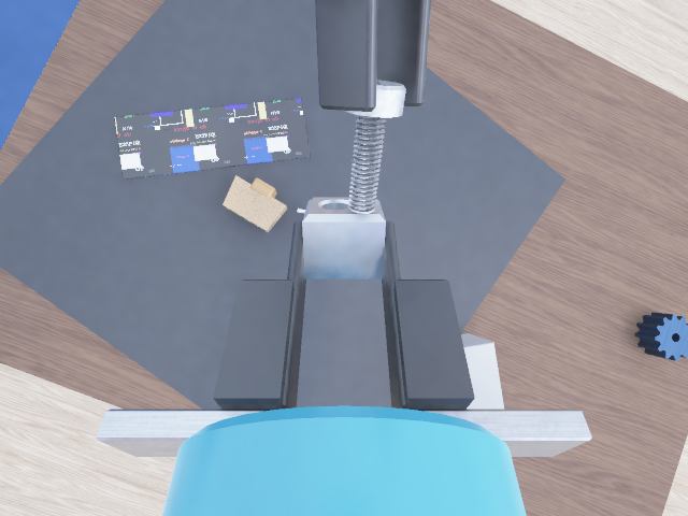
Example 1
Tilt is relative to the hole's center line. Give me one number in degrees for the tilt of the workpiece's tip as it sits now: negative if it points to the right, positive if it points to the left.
+4°
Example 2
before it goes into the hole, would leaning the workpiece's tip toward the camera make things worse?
no
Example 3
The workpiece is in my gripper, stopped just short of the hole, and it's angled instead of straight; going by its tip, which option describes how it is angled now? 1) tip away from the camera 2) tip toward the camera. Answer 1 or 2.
1
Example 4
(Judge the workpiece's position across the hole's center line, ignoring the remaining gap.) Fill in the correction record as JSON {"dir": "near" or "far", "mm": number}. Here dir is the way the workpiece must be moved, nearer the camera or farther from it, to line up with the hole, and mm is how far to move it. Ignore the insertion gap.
{"dir": "far", "mm": 7}
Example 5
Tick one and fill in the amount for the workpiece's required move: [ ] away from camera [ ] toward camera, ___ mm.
Away from camera, 7 mm
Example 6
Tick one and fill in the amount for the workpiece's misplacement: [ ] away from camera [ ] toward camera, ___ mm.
Toward camera, 7 mm
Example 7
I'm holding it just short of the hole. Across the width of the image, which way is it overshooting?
To the right.
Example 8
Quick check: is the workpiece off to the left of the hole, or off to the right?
It's off to the right.
